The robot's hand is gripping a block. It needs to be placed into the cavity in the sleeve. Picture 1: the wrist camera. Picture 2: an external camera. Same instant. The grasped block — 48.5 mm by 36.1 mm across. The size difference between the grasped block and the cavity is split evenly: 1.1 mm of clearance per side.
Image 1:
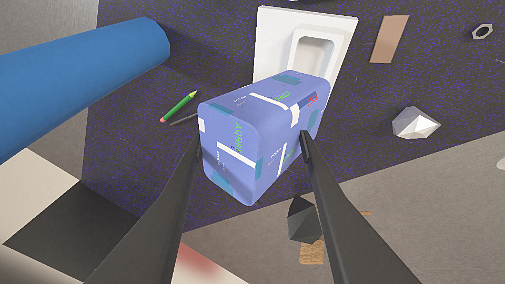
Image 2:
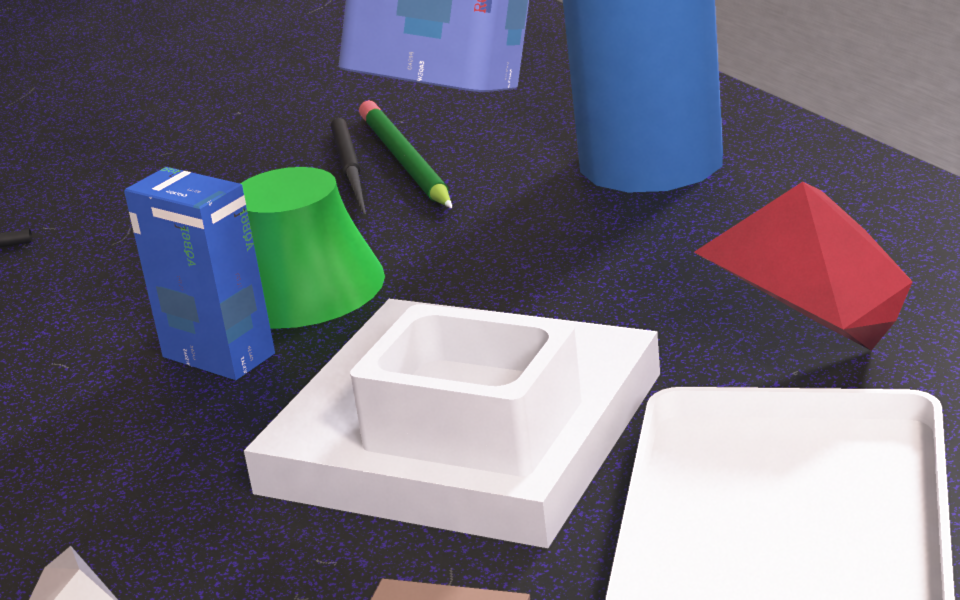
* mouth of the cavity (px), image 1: (310, 63)
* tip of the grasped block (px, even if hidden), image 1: (299, 106)
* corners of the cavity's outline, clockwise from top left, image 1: (298, 35), (337, 40), (321, 87), (289, 81)
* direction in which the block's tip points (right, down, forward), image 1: [0.61, -0.43, 0.67]
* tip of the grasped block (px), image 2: (428, 78)
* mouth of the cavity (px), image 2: (463, 349)
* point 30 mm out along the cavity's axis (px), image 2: (452, 269)
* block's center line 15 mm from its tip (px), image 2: (434, 29)
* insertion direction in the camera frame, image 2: [0.11, 0.87, 0.47]
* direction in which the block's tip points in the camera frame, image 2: [-0.13, 0.97, 0.21]
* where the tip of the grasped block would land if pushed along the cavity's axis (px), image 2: (464, 349)
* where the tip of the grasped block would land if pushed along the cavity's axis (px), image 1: (310, 62)

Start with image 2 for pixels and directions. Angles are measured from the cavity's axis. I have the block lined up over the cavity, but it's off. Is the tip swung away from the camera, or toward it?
Toward the camera.

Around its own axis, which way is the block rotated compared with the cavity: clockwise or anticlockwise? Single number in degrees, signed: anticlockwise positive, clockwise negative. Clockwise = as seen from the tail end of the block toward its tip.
3

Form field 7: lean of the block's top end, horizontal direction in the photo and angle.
Right, 15°

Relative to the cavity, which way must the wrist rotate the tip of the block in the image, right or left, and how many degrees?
Right, 15 degrees

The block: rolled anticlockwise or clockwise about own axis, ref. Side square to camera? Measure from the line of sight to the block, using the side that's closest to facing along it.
clockwise

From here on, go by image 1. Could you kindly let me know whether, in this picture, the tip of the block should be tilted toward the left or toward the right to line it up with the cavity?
The tip should be tilted toward the left.

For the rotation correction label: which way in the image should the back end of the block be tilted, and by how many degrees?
Right, 20°
